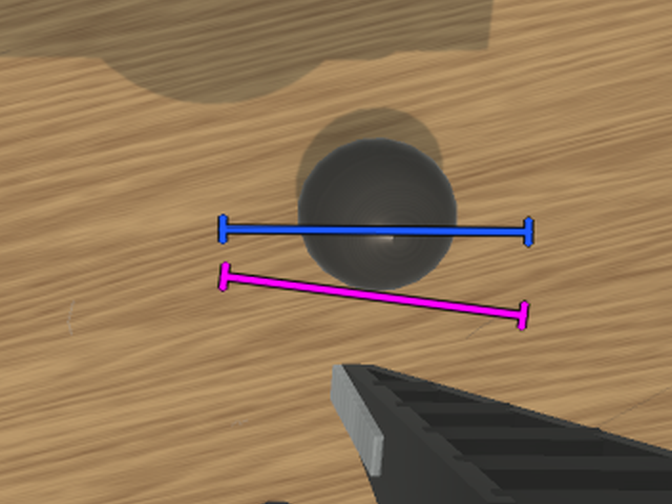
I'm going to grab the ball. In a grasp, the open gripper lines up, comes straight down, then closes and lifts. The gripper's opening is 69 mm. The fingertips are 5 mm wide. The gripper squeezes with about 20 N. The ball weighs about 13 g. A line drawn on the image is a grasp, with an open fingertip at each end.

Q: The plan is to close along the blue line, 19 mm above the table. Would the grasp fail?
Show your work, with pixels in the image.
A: Open fingertips: (222, 229) and (528, 231)
Way in: clear.
The fingers overlap it by 15 mm from their tips.
Width at the pads: 33 mm
Once gripped, the pads press on it about 10° from head-on.
Weight: about 13 g
Center of mass: (375, 214), 3 mm horizontally from the middle of where it's gripped
The pads can hold that.
Answer: No.
